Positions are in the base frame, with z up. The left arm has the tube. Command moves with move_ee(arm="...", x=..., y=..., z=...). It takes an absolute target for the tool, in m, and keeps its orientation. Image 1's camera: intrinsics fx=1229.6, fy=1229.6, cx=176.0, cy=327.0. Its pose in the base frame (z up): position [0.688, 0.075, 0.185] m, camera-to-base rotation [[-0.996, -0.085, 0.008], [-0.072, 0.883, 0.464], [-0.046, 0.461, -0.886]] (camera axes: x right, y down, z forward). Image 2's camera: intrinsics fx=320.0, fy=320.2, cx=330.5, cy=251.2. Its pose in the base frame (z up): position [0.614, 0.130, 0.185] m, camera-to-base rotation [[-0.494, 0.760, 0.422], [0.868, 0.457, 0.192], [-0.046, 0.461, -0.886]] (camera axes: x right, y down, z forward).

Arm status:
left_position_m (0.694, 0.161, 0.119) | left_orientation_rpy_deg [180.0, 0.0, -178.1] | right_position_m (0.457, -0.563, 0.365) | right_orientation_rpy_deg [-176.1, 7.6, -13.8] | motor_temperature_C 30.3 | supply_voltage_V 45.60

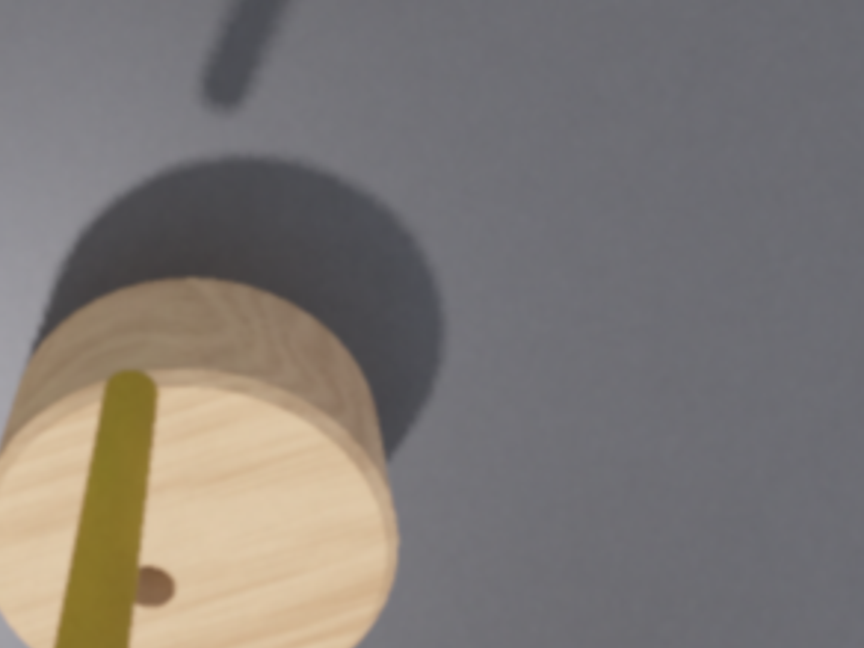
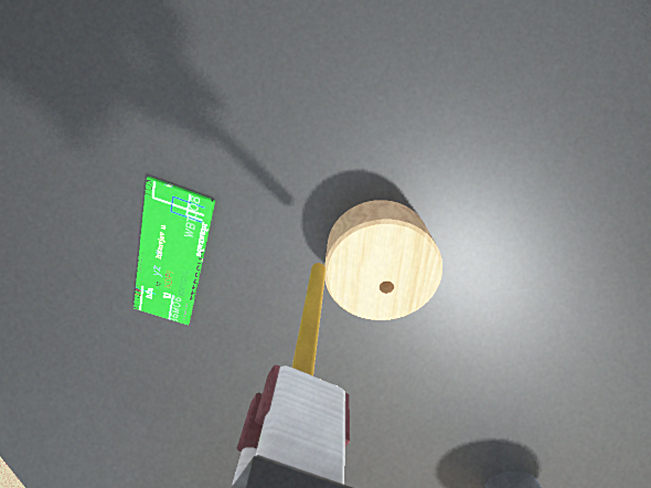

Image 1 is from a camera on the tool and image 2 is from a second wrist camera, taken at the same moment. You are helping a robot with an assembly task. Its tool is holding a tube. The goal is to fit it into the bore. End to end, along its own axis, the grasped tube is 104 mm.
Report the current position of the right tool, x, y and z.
(0.457, -0.563, 0.365)
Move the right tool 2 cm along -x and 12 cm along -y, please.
move_ee(arm="right", x=0.437, y=-0.683, z=0.365)
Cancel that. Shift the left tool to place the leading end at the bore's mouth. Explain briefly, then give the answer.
Now at (0.694, 0.161, 0.119)
Move by (-0.004, 0.041, -0.009)
x: 0.694 - 0.004 = 0.690
y: 0.161 + 0.041 = 0.202
z: 0.119 - 0.009 = 0.110
Final answer: move_ee(arm="left", x=0.690, y=0.202, z=0.110)
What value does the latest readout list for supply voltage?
45.60 V
